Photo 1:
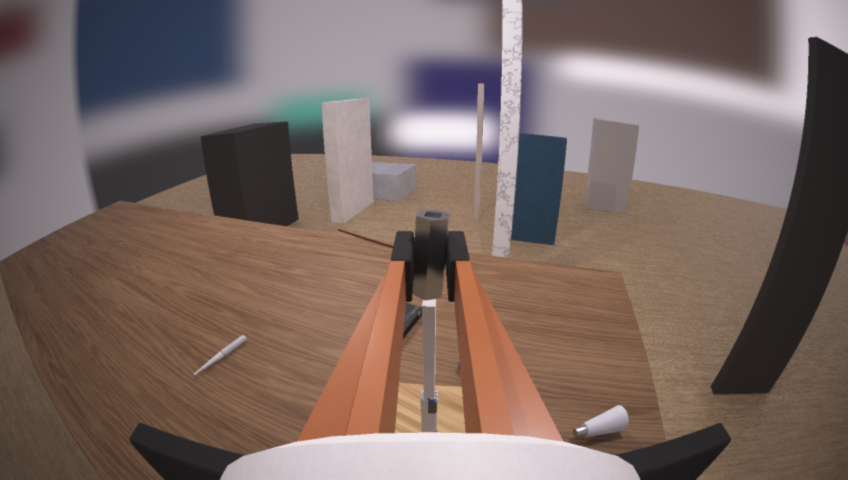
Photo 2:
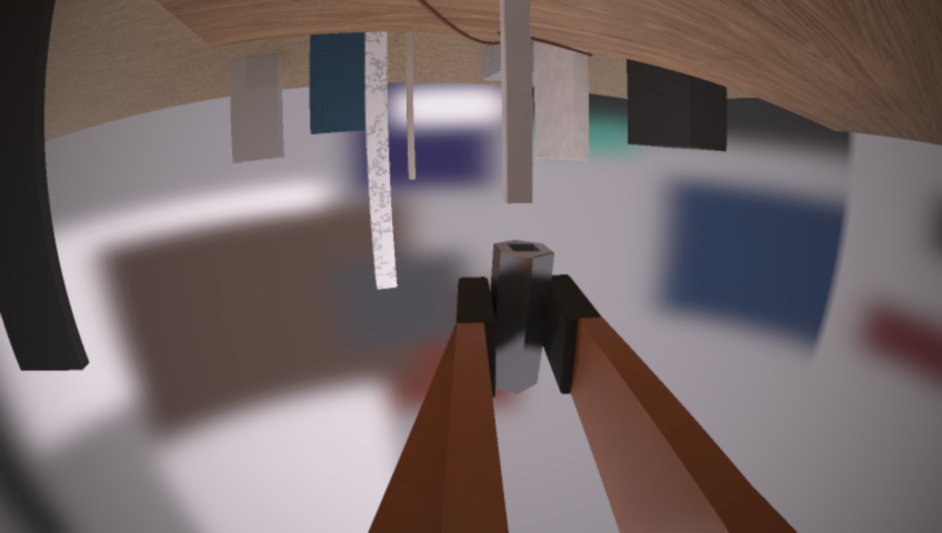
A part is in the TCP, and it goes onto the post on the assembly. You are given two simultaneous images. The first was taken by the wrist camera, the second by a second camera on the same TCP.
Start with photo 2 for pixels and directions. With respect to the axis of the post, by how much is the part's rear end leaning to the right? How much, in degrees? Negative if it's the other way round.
-4
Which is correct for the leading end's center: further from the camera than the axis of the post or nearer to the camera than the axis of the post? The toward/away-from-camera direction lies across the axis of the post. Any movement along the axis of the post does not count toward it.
nearer
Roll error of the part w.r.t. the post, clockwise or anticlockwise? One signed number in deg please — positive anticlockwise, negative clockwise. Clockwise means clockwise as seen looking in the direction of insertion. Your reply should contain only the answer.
-3
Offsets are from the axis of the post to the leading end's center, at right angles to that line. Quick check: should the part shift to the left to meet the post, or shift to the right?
It should shift to the left.
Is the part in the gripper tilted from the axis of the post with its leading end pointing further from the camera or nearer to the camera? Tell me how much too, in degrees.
1° nearer
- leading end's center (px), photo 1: [427, 292]
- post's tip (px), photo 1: [429, 302]
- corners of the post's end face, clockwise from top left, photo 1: [423, 298], [436, 299], [435, 306], [421, 306]
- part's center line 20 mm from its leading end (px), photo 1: [430, 252]
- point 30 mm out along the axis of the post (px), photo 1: [429, 246]
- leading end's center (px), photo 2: [523, 247]
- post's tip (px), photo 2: [517, 201]
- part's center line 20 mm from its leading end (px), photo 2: [516, 322]
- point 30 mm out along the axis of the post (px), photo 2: [516, 313]
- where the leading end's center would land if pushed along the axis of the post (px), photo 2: [524, 205]
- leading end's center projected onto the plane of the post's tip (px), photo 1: [427, 310]
